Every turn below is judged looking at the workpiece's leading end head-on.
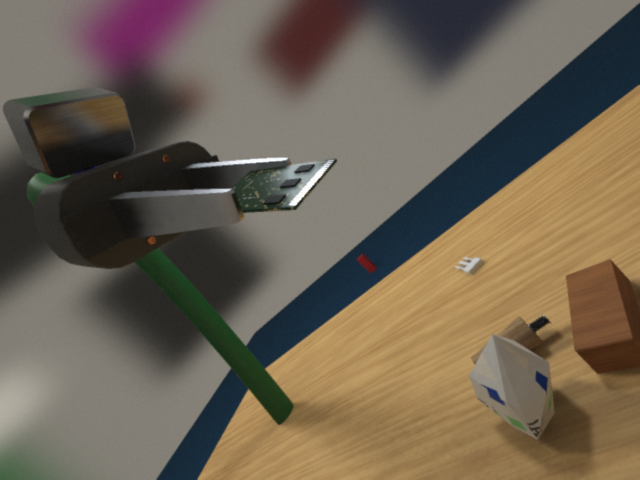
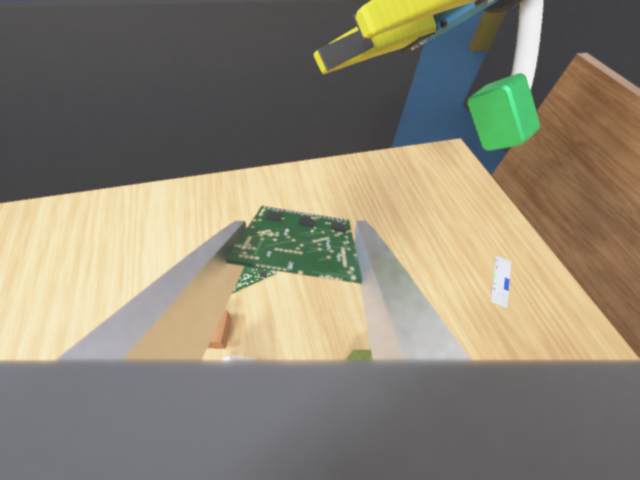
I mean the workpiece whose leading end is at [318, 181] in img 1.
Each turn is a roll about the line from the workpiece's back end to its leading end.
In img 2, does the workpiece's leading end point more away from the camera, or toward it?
away
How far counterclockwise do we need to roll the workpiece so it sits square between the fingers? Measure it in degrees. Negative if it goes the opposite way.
-10
